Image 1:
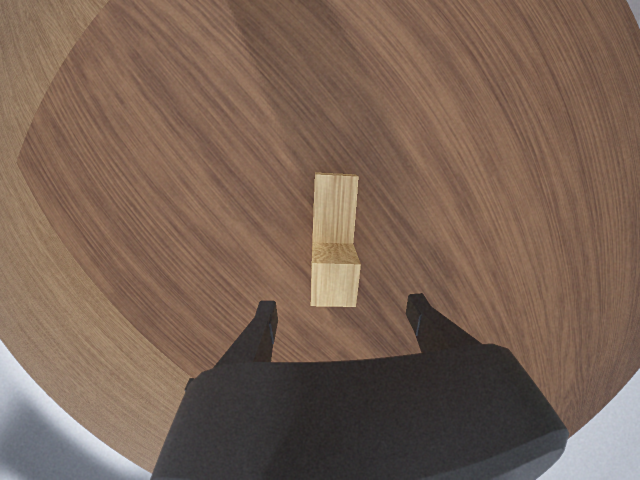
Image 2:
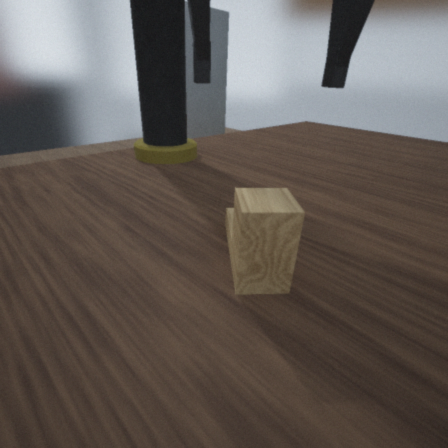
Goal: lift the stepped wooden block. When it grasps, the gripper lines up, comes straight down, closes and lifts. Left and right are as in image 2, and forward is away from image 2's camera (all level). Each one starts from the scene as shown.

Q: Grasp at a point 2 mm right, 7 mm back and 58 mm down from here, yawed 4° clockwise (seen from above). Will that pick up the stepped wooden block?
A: Yes.

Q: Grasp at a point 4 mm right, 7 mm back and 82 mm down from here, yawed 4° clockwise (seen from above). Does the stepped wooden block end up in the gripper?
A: Yes.

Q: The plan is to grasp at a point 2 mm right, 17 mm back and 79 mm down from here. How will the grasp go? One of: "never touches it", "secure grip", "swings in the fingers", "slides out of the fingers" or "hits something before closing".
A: secure grip

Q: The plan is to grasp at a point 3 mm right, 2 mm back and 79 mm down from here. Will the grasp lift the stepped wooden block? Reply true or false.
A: true

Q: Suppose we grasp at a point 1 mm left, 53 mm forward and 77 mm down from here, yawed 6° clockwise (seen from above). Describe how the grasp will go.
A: The fingers miss it, and close on air.

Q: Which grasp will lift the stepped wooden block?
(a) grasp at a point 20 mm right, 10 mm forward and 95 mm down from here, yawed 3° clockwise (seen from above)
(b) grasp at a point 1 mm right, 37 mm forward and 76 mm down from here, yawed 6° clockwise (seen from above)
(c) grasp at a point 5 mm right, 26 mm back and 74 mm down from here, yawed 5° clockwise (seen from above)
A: (c)
